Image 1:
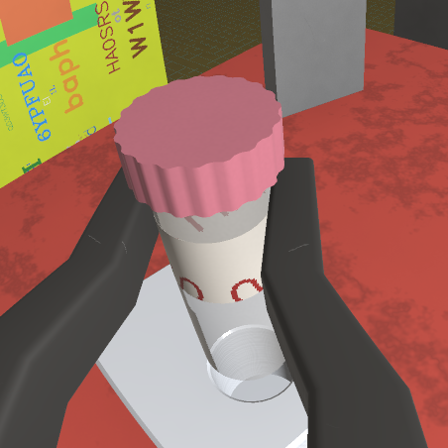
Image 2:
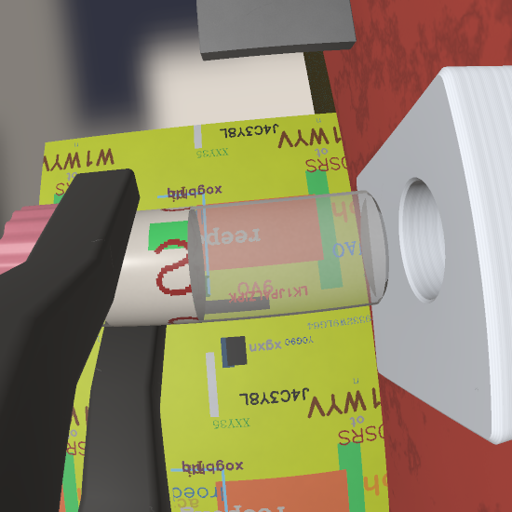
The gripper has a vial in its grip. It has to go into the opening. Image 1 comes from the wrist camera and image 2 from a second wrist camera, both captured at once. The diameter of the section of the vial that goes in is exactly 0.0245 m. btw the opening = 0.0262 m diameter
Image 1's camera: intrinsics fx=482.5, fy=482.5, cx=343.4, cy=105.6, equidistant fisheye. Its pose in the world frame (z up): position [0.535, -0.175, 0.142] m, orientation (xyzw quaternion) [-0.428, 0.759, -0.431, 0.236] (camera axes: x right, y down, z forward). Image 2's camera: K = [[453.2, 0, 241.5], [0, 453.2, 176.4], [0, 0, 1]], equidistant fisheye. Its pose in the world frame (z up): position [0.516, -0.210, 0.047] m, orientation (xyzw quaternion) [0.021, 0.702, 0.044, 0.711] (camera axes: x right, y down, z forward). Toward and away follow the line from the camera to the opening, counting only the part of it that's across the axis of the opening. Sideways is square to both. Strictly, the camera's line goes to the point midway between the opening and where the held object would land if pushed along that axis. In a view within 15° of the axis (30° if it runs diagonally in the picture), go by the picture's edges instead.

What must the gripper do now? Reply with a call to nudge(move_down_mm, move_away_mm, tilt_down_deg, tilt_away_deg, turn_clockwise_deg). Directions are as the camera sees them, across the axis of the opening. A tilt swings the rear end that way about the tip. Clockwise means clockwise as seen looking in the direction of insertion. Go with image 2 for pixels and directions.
nudge(0.0, 0.1, 0, 0, 0)
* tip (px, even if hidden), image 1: [247, 344]
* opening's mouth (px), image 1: [252, 361]
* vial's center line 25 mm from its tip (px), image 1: [233, 292]
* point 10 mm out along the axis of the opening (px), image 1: [247, 345]
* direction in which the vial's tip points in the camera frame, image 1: [-0.01, 0.86, 0.52]
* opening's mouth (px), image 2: [419, 240]
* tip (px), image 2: [373, 247]
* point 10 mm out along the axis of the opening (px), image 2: [376, 246]
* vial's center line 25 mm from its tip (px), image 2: [256, 259]
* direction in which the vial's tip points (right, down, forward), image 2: [1.00, -0.09, -0.01]
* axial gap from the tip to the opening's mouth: 11 mm
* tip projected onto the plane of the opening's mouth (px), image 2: [419, 241]
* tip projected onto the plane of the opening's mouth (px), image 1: [252, 362]
